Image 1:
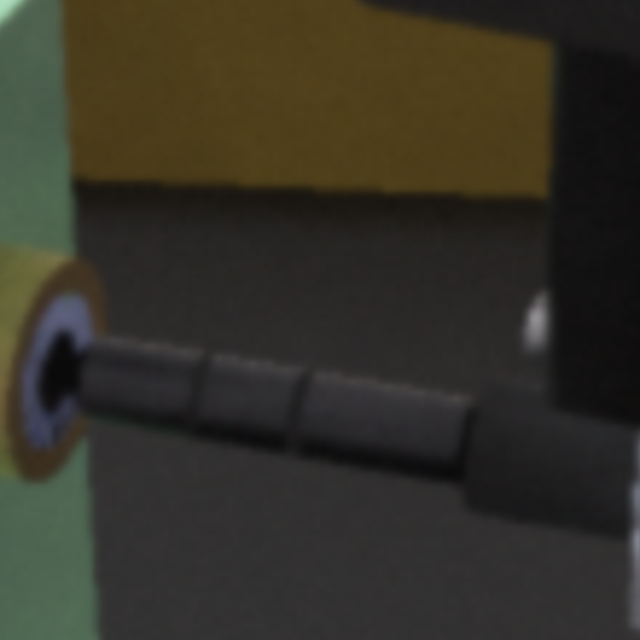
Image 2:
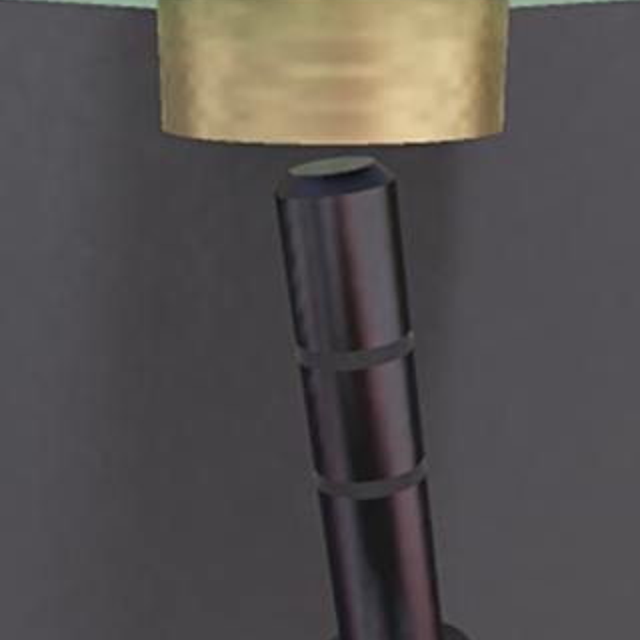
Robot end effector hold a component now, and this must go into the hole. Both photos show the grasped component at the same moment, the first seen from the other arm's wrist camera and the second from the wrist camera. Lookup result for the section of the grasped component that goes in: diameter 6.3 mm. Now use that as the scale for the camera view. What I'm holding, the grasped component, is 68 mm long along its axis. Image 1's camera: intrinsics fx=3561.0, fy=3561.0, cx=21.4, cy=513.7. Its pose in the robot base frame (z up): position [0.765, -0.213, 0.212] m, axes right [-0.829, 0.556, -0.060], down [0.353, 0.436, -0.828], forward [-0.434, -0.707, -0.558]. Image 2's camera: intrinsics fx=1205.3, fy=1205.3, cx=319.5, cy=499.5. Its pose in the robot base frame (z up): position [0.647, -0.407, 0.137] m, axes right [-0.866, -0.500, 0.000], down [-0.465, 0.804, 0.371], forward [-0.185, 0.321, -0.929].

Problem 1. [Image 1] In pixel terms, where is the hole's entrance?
[57, 371]
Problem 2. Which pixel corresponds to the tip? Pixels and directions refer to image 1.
[80, 375]
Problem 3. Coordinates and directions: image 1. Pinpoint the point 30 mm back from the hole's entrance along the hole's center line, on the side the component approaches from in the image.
[438, 449]
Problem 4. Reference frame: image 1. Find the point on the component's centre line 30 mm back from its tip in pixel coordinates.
[478, 445]
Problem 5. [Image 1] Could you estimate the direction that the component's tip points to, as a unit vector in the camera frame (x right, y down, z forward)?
[-0.95, -0.18, 0.26]
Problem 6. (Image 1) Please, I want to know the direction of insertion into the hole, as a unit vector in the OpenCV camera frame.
[-0.90, -0.20, 0.39]
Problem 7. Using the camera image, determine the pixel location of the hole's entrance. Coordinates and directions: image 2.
[332, 127]
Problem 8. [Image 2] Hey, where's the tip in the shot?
[332, 165]
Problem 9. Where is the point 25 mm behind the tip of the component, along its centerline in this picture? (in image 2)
[385, 588]
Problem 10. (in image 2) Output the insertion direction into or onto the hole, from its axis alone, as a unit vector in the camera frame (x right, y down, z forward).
[0.00, -0.93, -0.37]
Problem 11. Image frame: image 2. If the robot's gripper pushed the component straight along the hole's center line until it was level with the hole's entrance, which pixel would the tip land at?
[332, 127]
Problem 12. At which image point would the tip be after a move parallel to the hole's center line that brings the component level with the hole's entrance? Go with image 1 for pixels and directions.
[57, 371]
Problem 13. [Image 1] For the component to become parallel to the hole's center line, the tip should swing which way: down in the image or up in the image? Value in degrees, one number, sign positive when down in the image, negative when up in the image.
-2
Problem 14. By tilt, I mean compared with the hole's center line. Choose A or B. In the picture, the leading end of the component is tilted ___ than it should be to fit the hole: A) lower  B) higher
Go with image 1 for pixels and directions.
A
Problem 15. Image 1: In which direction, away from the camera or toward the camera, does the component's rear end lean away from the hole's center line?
away
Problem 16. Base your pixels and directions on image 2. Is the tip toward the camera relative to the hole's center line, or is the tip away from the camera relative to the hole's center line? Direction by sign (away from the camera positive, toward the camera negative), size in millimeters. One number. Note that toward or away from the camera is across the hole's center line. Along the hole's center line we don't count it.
0
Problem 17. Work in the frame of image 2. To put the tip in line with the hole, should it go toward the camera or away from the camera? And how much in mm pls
0 mm
